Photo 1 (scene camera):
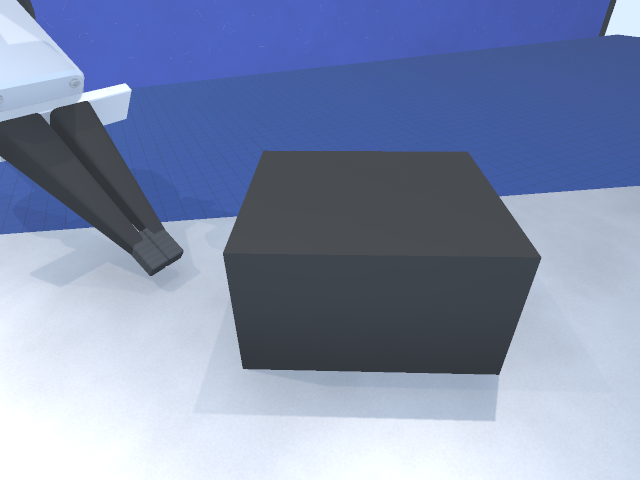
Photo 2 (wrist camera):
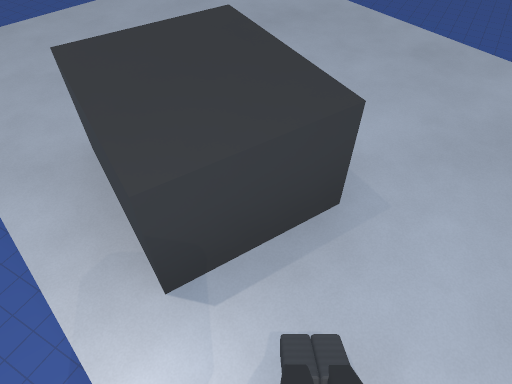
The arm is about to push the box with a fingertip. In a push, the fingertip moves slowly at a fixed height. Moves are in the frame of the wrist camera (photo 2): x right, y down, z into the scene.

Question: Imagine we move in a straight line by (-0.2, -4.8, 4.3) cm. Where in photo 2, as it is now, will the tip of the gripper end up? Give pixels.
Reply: (289, 189)

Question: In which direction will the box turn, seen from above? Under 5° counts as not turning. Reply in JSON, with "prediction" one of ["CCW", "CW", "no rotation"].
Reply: {"prediction": "CCW"}

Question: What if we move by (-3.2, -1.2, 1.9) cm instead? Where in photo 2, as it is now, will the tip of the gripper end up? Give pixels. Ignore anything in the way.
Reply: (212, 288)
